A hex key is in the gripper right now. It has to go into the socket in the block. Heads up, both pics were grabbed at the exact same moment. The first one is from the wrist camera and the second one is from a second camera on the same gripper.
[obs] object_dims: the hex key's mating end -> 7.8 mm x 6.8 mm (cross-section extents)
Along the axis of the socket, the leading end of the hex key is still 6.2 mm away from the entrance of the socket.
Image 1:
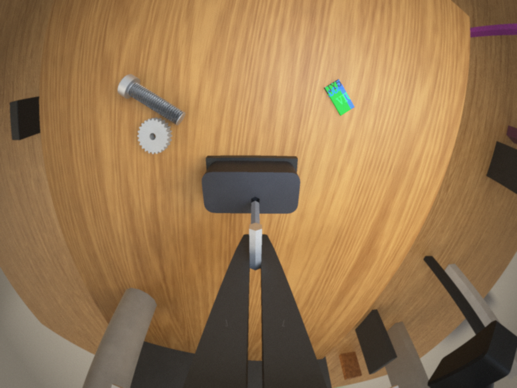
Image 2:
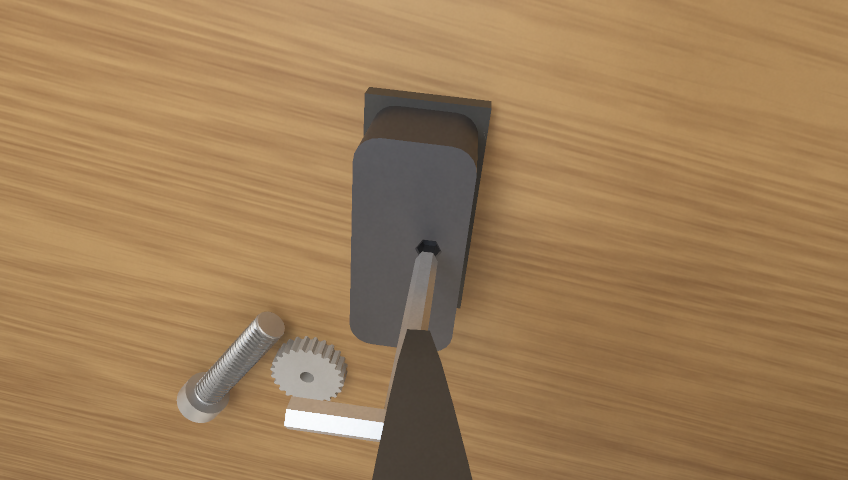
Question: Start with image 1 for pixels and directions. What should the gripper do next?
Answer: It's lined up and straight, so push it straight in.
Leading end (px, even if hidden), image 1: (255, 204)
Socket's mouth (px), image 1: (255, 201)
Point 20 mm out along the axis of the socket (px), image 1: (255, 212)
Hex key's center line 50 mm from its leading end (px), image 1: (255, 238)
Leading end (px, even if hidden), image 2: (426, 259)
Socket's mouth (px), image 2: (428, 250)
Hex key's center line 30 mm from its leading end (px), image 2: (417, 313)
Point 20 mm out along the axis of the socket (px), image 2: (422, 282)
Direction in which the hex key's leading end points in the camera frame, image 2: [0.10, -0.51, 0.86]
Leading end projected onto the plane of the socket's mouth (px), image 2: (428, 250)
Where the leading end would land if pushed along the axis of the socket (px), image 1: (255, 201)
